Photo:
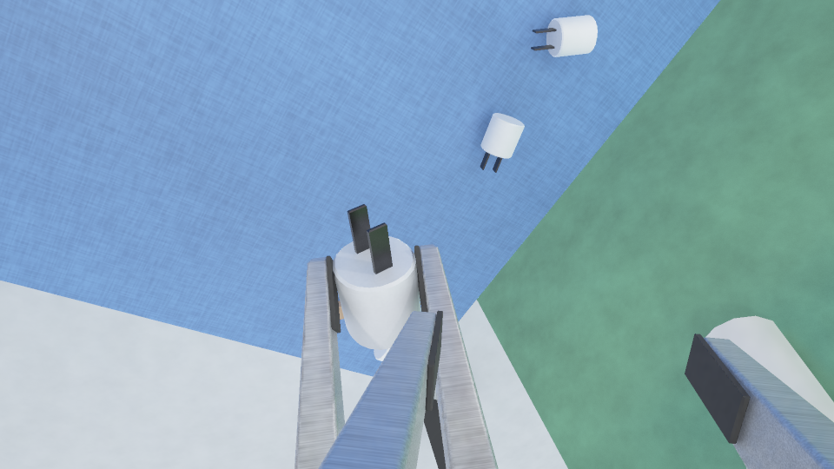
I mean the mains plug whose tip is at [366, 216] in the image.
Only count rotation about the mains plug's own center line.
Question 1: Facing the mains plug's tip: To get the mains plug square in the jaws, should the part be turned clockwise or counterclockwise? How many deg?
Clockwise, 27.0 degrees
